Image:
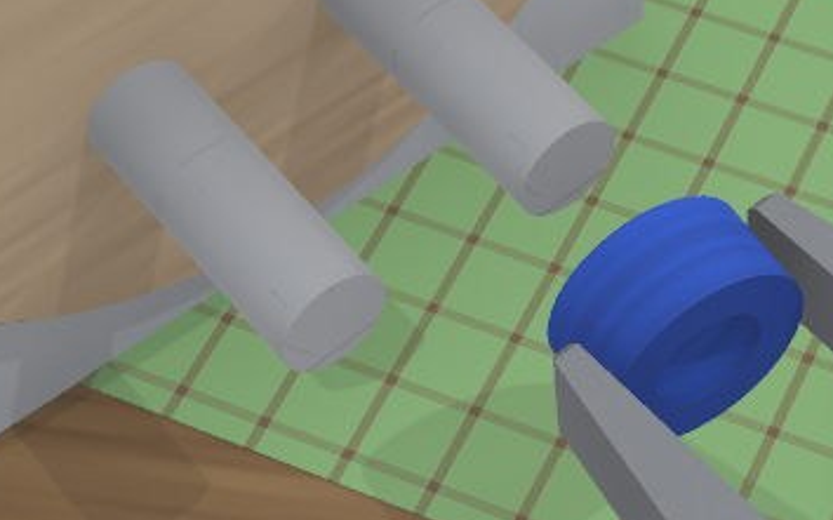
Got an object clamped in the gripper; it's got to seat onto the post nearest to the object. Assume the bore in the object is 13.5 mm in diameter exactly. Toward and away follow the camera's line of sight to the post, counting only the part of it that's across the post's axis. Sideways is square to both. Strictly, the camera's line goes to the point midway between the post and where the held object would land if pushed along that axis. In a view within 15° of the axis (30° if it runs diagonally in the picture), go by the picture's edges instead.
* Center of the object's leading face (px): (642, 279)
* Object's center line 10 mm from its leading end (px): (694, 343)
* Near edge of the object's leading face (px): (601, 239)
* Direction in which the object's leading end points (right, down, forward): [-0.56, -0.64, 0.52]
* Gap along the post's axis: 12 mm
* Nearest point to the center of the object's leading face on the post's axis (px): (641, 239)
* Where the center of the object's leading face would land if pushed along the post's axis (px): (571, 209)
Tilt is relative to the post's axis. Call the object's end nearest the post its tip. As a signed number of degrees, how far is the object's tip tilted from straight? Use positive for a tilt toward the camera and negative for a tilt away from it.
-2°
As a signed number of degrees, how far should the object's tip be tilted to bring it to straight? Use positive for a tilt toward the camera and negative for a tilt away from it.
+2°
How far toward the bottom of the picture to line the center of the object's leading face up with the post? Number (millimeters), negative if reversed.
-3
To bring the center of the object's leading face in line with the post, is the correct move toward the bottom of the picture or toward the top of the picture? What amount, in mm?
3 mm up
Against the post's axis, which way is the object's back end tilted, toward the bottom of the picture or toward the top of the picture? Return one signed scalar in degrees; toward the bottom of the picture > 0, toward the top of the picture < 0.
5
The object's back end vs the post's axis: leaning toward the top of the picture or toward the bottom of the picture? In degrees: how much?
5 degrees down
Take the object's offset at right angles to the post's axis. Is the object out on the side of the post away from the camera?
Yes
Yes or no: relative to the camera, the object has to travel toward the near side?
Yes
